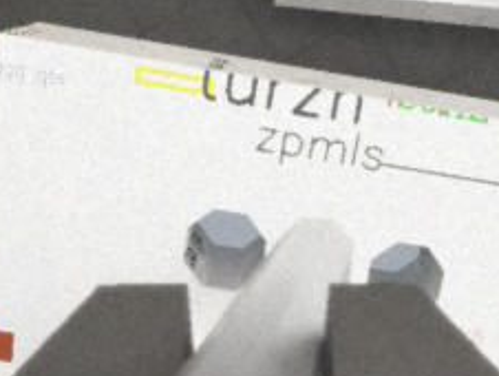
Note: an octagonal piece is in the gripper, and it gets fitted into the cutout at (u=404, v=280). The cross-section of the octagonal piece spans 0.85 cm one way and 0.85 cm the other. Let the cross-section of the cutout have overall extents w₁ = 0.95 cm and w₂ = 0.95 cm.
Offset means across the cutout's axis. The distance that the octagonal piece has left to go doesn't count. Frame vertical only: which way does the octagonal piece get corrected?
Toward the bottom
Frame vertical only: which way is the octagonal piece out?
Toward the top
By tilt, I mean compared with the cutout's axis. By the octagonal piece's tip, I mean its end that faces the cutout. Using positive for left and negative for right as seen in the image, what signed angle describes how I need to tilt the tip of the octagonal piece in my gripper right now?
6°
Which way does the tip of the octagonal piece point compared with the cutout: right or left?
Right
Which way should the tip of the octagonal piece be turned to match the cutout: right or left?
Left
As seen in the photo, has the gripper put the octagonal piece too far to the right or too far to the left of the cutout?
It has put it too far to the left.
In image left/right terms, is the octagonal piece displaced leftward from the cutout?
Yes
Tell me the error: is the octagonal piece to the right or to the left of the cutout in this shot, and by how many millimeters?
To the left, 11.7 millimeters
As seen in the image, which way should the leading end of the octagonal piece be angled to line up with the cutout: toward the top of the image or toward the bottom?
top
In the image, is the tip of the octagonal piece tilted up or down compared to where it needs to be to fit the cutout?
down
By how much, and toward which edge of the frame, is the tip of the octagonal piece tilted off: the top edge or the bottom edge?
5° toward the bottom edge
